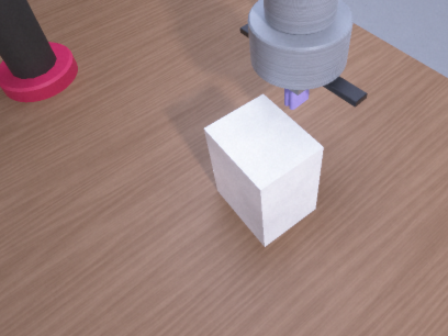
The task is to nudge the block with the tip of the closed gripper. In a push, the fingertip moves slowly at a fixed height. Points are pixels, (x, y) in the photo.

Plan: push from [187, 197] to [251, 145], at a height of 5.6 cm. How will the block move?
It slides, and turns clockwise by about 25° (seen from above).
